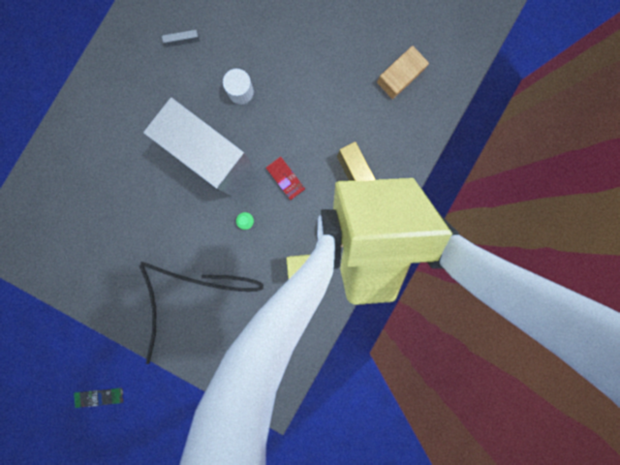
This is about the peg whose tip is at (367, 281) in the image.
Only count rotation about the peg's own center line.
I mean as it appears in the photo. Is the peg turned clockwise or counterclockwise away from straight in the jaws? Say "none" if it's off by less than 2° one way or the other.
Counterclockwise
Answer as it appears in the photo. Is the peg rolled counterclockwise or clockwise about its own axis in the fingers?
Counterclockwise
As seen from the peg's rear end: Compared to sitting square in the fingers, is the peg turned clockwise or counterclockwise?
Counterclockwise
